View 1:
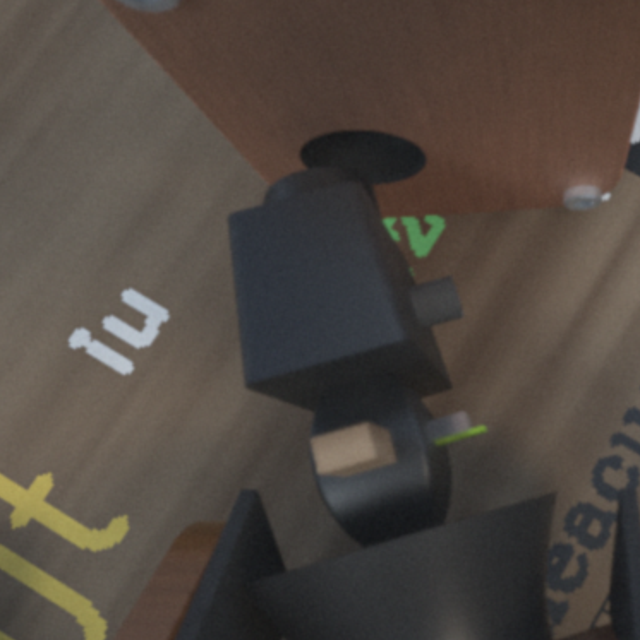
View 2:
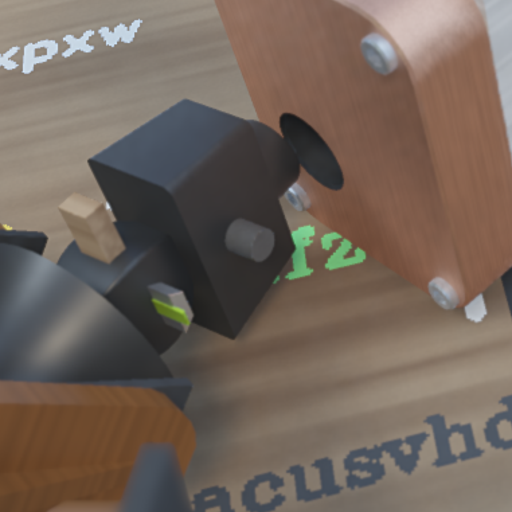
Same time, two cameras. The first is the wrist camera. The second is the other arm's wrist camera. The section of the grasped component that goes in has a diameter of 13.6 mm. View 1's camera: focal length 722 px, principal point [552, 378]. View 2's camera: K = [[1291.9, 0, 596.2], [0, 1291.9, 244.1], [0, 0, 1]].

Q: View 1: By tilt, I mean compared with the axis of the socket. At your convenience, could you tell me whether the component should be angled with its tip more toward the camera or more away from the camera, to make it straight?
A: Toward

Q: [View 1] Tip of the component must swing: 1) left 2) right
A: 2

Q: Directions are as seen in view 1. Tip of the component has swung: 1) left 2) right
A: 1

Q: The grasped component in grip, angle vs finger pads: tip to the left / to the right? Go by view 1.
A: left

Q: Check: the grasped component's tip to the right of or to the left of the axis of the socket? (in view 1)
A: left

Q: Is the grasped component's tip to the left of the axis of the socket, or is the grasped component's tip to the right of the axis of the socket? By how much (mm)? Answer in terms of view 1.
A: left, 5.7 mm
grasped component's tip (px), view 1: [318, 192]
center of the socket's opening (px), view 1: [364, 159]
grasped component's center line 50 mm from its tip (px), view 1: [420, 587]
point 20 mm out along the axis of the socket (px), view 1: [370, 312]
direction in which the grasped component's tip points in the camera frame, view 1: [-0.28, -0.95, 0.15]
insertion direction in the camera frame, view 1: [-0.07, -0.99, 0.14]
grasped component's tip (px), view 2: [268, 150]
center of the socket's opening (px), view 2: [311, 152]
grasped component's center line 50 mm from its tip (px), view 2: [51, 365]
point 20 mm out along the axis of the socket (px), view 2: [216, 222]
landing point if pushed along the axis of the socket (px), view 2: [288, 135]
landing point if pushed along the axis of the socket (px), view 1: [317, 160]

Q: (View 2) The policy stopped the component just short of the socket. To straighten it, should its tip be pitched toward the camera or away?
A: Its tip should be pitched toward the camera.
